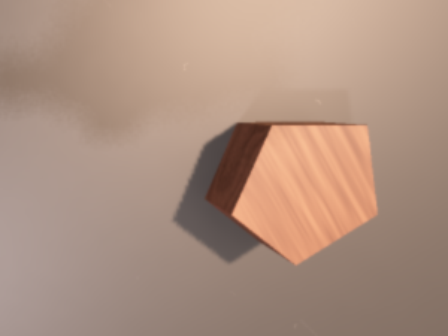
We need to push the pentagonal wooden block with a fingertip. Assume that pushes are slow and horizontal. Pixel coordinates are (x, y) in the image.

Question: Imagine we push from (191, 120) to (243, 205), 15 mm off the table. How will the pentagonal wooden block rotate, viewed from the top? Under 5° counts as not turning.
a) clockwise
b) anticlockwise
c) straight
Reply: b

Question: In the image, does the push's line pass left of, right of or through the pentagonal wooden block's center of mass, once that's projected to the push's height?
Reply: Left of it
